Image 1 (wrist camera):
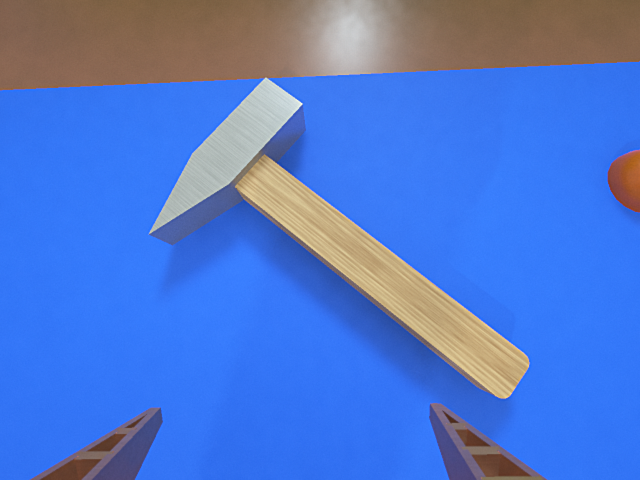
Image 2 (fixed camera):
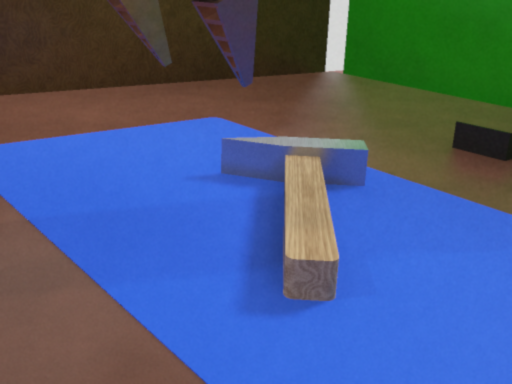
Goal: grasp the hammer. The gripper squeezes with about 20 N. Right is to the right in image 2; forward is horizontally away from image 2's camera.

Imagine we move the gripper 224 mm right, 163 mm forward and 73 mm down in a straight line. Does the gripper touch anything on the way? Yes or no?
No
